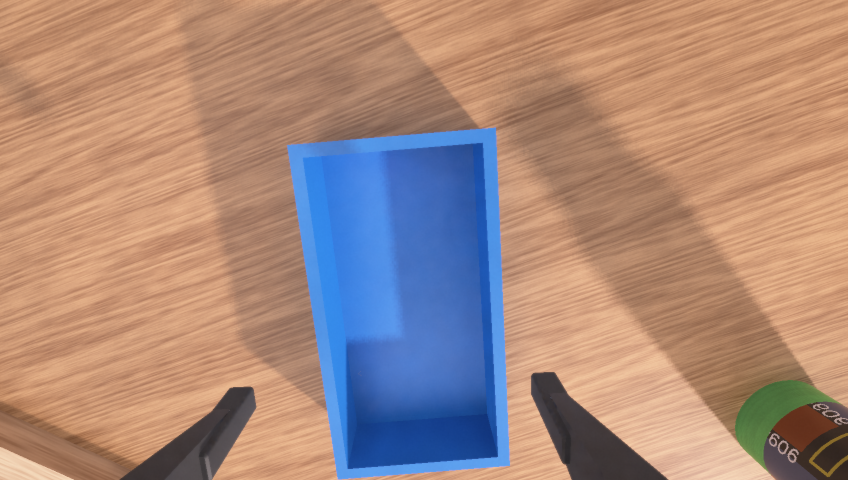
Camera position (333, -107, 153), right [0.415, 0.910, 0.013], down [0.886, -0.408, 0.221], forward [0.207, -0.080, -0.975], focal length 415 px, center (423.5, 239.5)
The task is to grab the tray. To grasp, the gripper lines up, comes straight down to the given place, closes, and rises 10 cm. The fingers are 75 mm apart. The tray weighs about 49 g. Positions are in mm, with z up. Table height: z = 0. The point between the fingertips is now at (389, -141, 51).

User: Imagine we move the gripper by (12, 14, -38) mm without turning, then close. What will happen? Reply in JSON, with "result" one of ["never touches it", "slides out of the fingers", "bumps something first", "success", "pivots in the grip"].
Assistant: {"result": "bumps something first"}

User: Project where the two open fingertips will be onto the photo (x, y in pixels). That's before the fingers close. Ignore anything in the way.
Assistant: (345, 347) and (550, 337)

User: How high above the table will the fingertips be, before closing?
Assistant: 13 mm

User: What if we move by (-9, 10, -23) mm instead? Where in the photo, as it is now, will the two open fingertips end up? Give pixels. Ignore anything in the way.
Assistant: (295, 319) and (528, 308)

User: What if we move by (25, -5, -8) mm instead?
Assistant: (290, 453) and (536, 441)

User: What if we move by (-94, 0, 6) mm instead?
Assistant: (20, 54) and (376, 37)

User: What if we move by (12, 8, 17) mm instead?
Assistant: (281, 468) and (598, 452)

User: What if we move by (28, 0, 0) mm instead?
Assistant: (304, 476) and (566, 463)

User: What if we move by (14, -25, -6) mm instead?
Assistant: (213, 455) and (463, 443)

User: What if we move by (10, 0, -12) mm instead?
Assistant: (287, 401) and (532, 389)
